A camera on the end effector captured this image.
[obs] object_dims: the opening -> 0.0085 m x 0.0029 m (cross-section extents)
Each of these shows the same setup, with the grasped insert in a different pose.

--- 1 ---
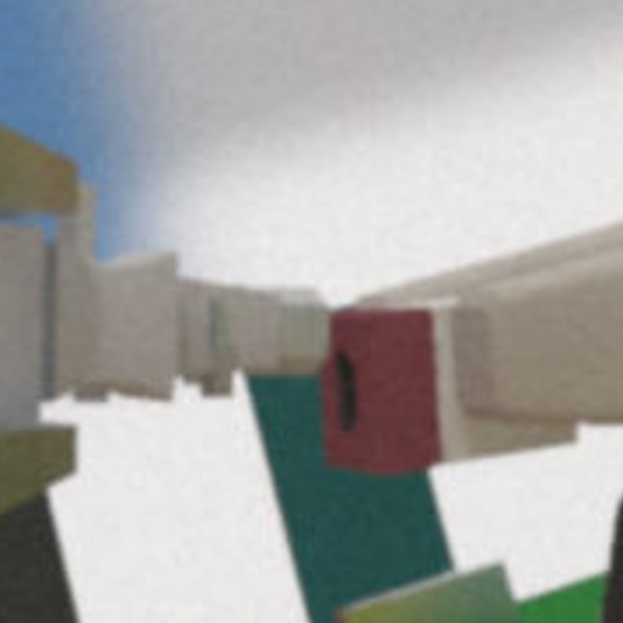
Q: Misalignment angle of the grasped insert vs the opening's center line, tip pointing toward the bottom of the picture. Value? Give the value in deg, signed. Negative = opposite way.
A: 6.4
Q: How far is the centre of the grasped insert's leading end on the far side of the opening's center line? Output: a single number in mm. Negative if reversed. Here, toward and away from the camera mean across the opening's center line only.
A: -8.1

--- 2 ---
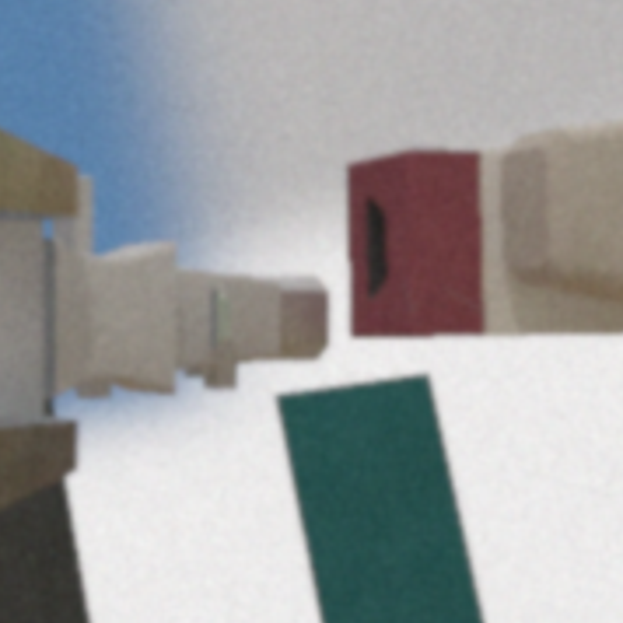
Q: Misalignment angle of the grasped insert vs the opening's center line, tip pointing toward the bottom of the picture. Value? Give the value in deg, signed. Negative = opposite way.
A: 0.6
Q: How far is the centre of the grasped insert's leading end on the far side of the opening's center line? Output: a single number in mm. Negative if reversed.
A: 6.8
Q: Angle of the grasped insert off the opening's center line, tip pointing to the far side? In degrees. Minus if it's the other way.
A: 0.8

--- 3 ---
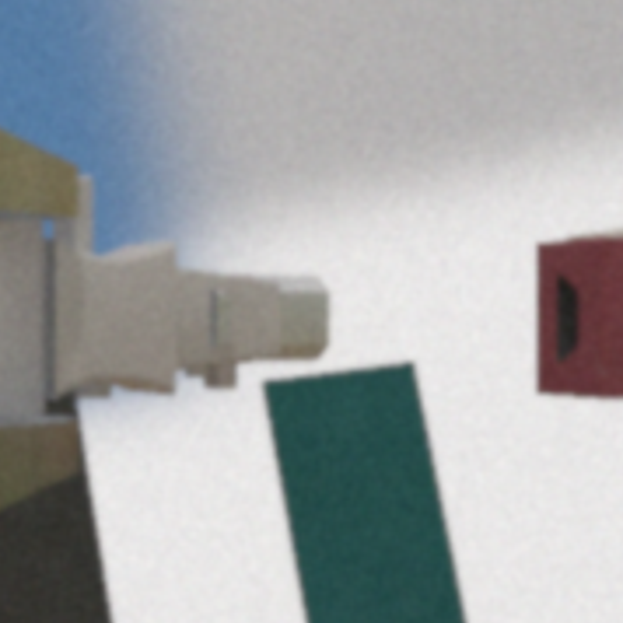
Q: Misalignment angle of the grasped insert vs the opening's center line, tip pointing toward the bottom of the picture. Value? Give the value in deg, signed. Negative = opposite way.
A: 0.0
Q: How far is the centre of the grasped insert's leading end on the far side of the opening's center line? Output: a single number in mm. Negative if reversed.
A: 0.0
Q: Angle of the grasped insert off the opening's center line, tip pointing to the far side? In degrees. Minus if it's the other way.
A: 0.0

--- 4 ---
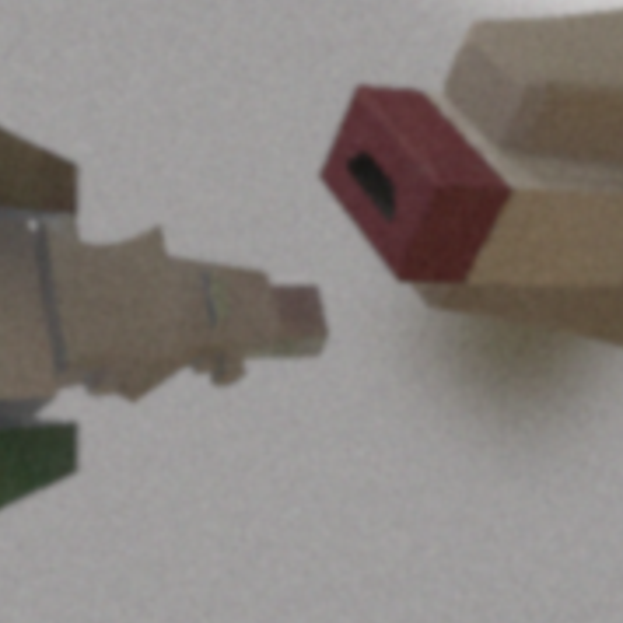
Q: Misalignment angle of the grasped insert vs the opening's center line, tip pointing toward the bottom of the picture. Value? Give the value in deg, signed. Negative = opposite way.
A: -0.4
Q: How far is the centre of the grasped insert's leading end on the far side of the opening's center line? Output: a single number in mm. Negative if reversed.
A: 7.3
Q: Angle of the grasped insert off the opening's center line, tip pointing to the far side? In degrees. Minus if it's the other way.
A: 2.3

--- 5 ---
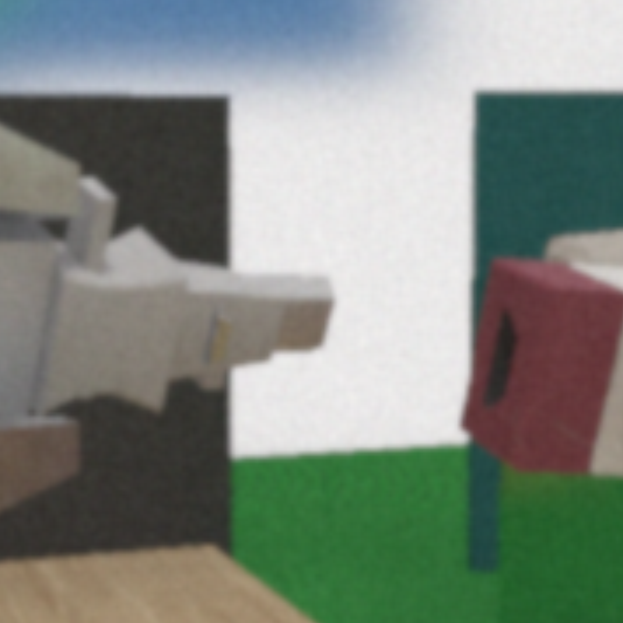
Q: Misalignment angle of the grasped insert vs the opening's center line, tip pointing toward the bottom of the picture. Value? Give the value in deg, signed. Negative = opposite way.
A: -3.0
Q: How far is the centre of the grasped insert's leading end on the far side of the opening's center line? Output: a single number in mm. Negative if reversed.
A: 11.2
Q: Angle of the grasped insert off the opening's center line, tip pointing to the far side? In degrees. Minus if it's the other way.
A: 8.1

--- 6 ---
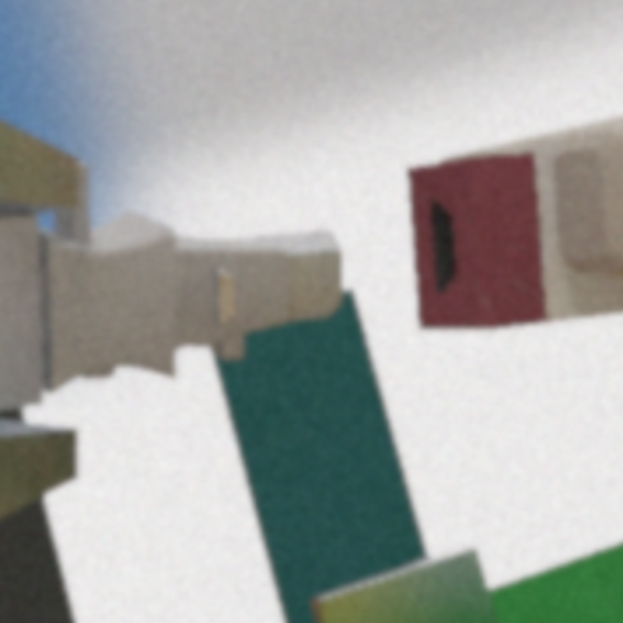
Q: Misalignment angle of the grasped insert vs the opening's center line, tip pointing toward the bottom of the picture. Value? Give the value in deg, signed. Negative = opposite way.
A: -0.3
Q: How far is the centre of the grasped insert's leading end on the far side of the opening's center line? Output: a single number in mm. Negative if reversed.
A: 0.1
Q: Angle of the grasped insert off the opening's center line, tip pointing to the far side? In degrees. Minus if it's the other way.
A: -7.0

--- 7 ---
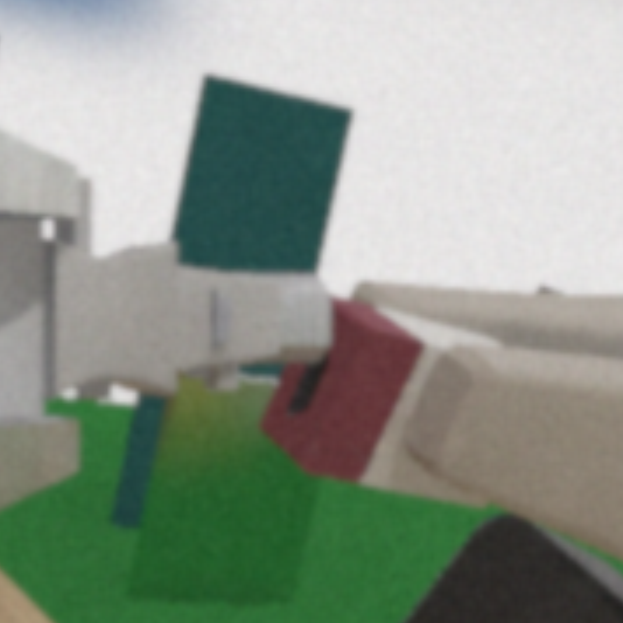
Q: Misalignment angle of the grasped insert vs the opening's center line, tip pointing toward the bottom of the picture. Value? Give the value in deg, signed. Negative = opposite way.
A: -12.5
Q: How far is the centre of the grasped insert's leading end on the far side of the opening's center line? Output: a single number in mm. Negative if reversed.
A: -8.3
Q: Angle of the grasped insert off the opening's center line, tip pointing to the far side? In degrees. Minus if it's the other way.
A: -4.6

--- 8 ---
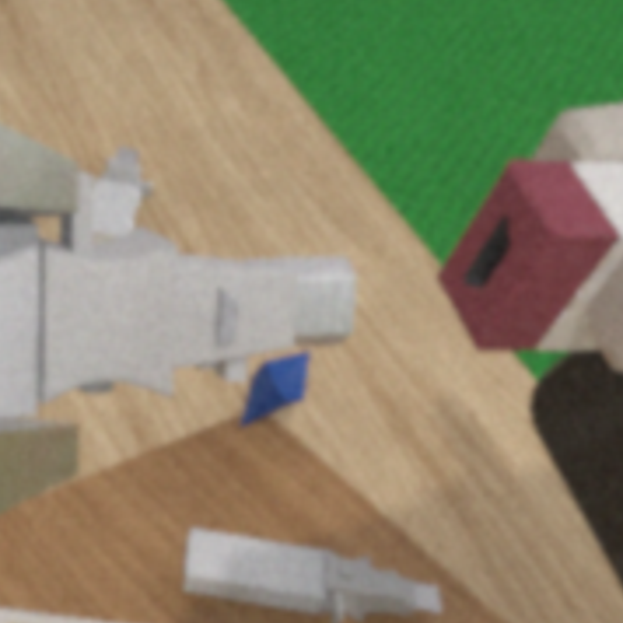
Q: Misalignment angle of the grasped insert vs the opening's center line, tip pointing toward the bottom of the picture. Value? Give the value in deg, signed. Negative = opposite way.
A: -1.6
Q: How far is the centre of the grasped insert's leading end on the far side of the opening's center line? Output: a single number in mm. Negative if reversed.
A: -2.9
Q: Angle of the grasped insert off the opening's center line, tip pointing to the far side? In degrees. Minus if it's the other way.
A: -6.2
